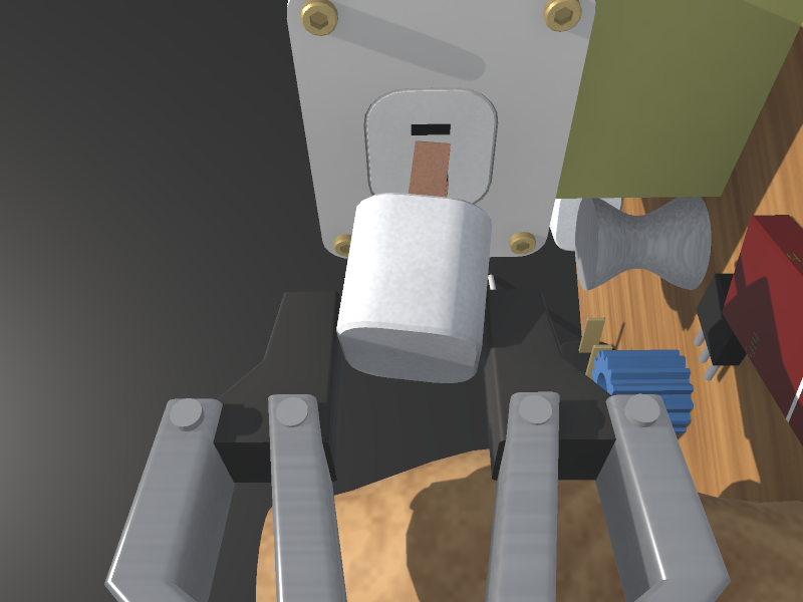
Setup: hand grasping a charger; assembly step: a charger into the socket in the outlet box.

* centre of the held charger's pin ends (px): [432, 162]
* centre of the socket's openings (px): [430, 155]
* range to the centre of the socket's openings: 14.4 cm
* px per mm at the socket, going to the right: 5.1
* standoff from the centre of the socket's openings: 6.1 mm
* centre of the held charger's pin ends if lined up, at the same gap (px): [431, 176]
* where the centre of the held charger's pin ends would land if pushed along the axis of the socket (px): [432, 141]

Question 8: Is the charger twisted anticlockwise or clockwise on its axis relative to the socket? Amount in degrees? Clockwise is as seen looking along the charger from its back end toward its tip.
0.0°

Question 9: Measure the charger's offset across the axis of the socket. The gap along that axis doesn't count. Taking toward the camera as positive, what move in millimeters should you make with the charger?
-3.5 mm

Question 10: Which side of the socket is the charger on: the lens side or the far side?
the lens side

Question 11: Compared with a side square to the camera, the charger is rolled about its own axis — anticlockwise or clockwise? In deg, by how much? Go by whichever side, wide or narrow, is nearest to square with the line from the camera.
anticlockwise, 3.5°

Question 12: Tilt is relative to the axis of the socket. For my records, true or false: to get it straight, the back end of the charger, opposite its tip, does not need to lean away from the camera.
True

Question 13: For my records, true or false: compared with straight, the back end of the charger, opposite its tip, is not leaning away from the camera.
False

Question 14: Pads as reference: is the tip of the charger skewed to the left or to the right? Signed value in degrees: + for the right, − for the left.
7.2
